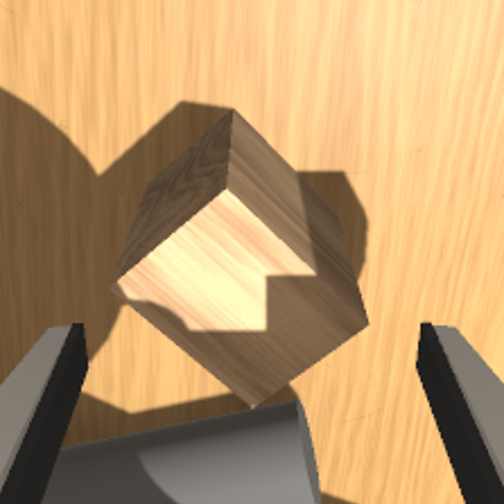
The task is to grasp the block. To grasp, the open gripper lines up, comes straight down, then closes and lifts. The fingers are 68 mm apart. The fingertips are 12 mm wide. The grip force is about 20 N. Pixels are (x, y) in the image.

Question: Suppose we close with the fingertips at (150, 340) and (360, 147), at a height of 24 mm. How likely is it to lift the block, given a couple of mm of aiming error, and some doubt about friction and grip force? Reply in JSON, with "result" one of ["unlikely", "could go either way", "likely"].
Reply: {"result": "likely"}
